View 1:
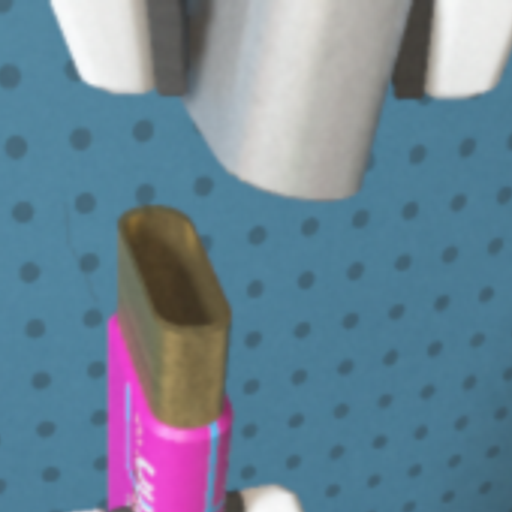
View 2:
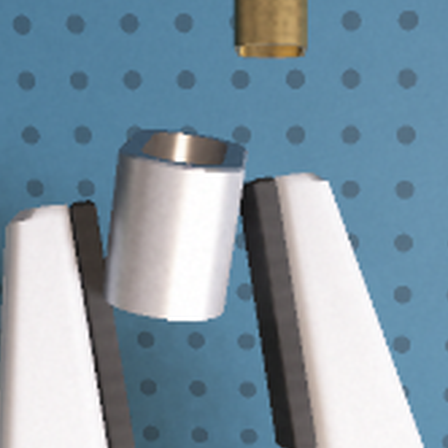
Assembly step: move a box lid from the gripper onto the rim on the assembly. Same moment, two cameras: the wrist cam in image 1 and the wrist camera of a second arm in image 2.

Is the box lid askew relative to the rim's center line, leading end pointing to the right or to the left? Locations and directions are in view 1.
Left

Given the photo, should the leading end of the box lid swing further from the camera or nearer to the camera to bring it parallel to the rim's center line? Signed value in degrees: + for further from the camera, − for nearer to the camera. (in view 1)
10

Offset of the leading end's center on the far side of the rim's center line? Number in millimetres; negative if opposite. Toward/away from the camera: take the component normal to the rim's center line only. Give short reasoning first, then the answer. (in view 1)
View 1: leading end at (265, 135), rim at (173, 267)
View 2: leading end at (187, 147), rim at (270, 51)
Let g be the gap along the axis, d the offset away from view 1's camera, and s the offset to the right in view 1
s ≈ 6.5 mm
In view 1 it looks 10.4 mm out along the axis: 0.81 g + 0.58 d - 0.02 s = 10.4
In view 2 it looks 8.9 mm out along the axis: 1.0 g + 0.07 d - 0.02 s = 8.9
Solving: g = 8.6 mm, d = 6.1 mm
Answer: 6.1

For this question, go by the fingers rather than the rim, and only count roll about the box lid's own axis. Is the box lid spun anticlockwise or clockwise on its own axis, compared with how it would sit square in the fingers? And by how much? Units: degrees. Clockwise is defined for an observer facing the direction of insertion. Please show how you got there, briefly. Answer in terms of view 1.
Across its leading end, its midline runs from (195, 127) to (332, 142)
Square in the fingers, that would run from (192, 117) to (337, 152)
So it's rolled about 19° anticlockwise
Answer: Anticlockwise, 19°
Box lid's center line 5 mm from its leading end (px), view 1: (279, 68)
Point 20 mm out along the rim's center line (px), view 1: (184, 15)
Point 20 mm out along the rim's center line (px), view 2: (270, 268)
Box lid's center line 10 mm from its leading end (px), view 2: (173, 248)
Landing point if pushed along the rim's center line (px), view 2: (185, 54)
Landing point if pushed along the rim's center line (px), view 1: (255, 232)
